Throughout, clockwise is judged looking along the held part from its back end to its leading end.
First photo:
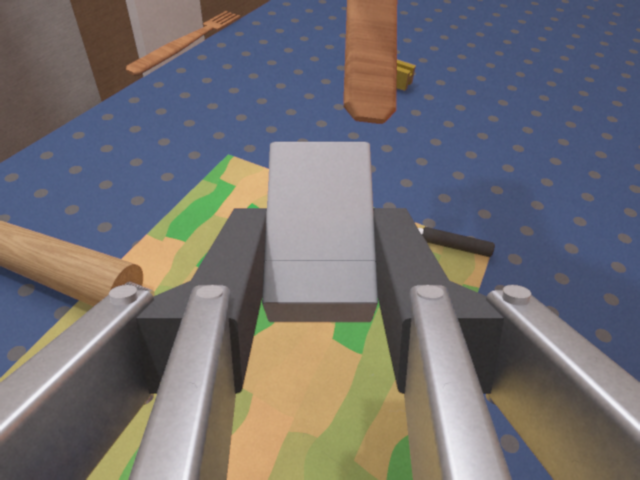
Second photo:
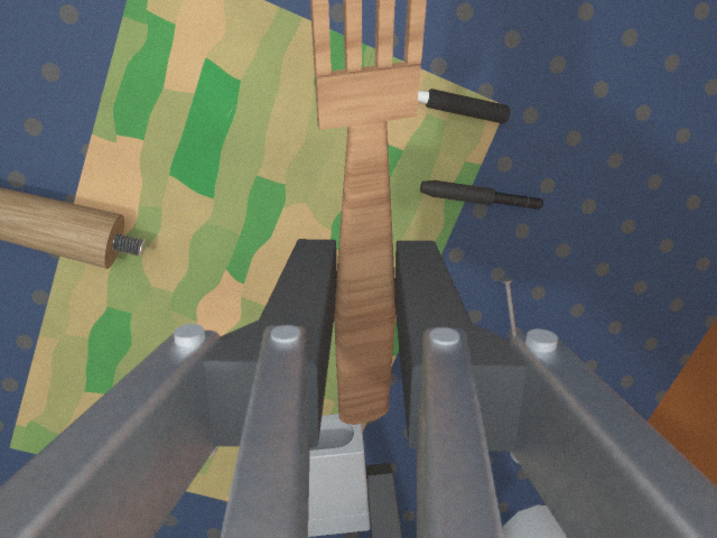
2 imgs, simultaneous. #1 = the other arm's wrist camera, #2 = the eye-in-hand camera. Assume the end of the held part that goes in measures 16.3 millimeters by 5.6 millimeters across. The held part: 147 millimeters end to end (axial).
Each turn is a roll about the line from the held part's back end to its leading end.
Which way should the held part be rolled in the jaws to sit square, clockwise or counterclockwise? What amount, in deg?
16 degrees clockwise
